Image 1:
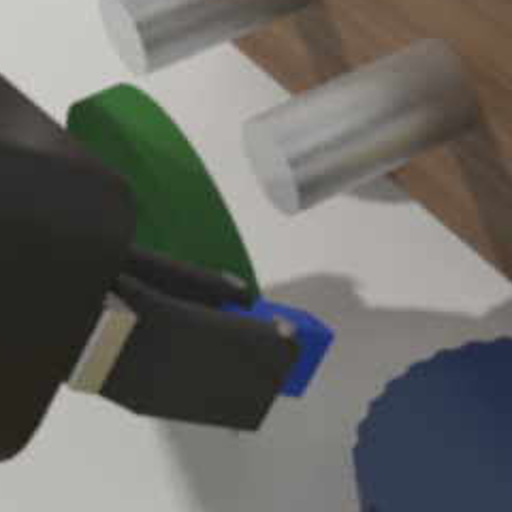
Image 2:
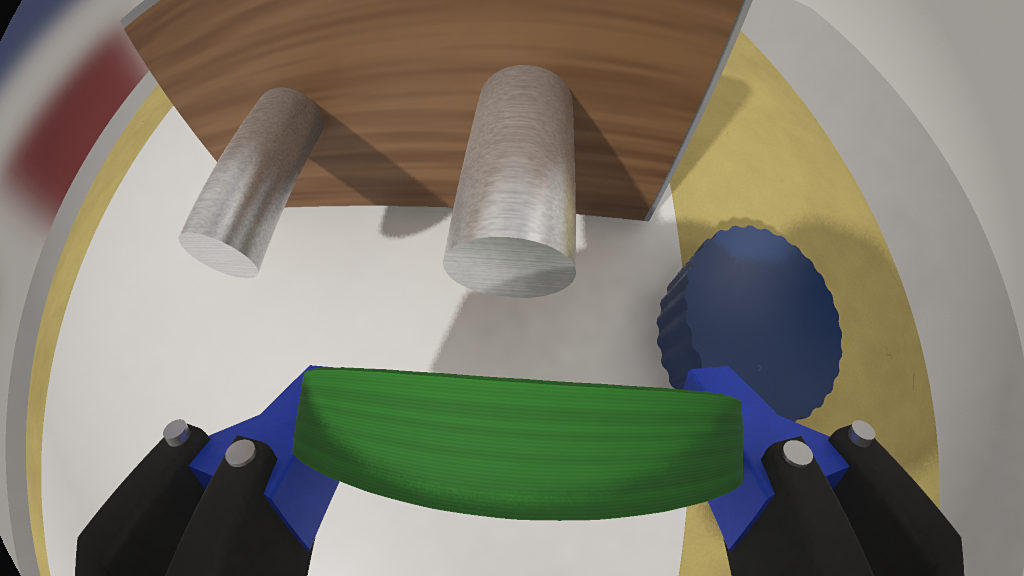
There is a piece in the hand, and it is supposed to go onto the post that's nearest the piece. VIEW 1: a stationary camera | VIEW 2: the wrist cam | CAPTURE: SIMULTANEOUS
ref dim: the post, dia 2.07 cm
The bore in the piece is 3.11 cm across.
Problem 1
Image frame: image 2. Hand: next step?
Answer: It's lined up and straight, so slide it straight on.
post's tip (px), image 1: (269, 168)
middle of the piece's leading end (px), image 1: (186, 229)
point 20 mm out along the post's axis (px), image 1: (179, 209)
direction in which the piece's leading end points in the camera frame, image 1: [0.80, -0.45, 0.39]
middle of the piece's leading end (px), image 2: (521, 412)
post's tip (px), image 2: (508, 272)
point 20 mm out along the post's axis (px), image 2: (497, 403)
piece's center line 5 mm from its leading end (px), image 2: (518, 447)
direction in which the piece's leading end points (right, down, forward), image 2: [0.07, -0.91, 0.41]
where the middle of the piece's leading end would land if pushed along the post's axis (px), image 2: (530, 280)
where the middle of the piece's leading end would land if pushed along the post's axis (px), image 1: (280, 185)

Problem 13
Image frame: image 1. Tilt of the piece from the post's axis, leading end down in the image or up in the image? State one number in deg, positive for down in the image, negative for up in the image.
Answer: 0

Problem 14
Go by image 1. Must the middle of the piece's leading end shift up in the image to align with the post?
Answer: yes

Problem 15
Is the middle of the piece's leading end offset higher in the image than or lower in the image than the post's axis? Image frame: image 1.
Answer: lower

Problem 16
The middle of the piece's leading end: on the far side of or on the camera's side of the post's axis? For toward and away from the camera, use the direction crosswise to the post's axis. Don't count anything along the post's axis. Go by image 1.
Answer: camera's side

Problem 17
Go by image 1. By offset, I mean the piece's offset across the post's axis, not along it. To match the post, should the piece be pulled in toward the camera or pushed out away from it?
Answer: Pushed out
